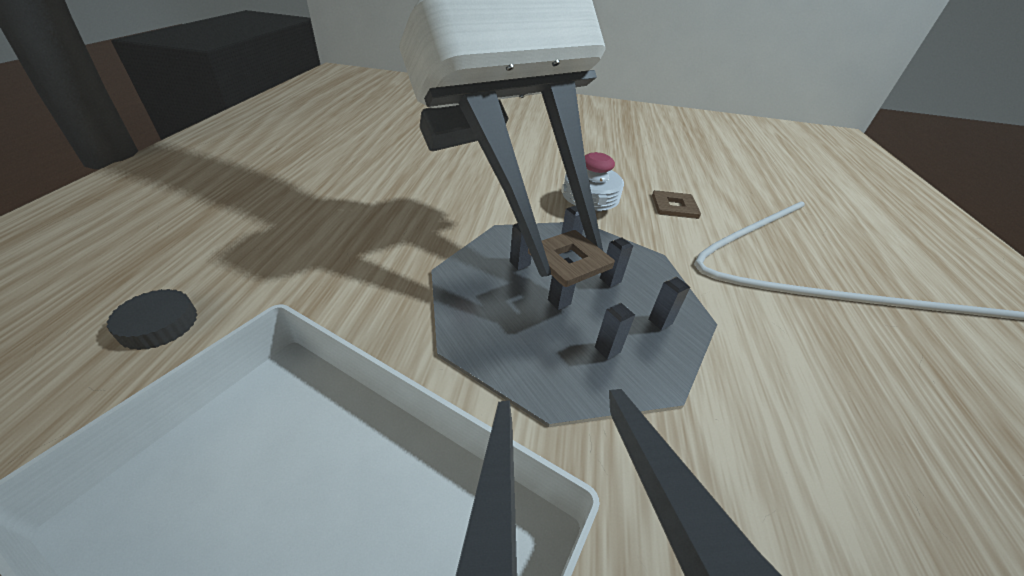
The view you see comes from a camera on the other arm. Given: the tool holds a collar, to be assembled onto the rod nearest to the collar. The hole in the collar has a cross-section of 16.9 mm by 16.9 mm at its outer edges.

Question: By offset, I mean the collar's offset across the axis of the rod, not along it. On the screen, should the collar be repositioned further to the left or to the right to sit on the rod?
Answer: It should be repositioned further to the left.
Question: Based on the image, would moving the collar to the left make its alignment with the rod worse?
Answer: No
